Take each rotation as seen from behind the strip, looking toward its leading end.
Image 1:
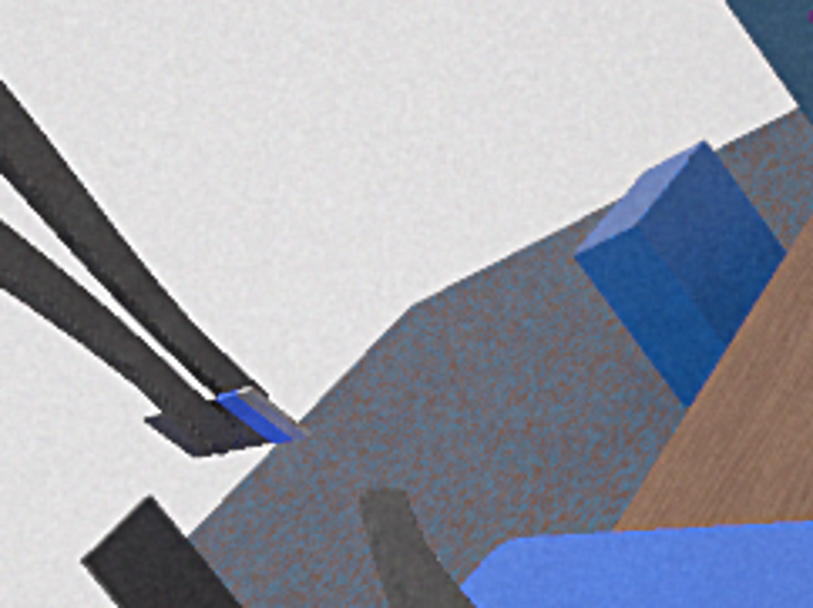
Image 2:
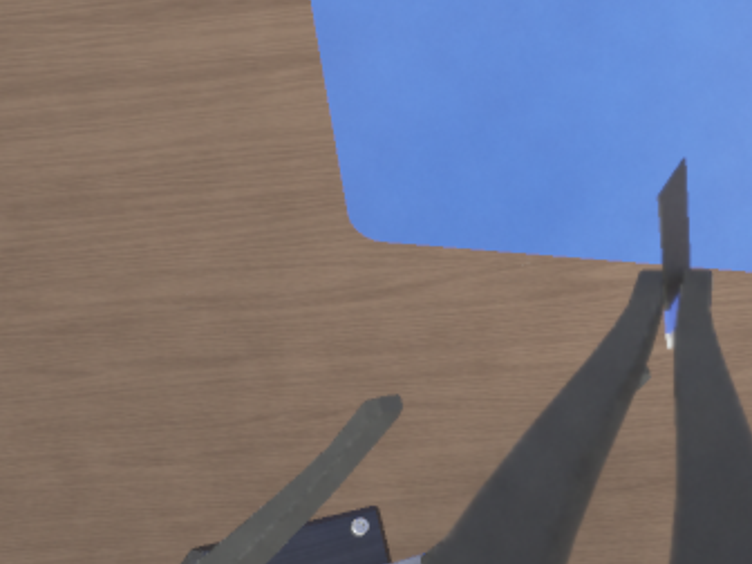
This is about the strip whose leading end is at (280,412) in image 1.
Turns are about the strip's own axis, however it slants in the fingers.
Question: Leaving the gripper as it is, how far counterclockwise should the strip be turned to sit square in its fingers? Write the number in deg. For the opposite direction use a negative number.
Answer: +17.7
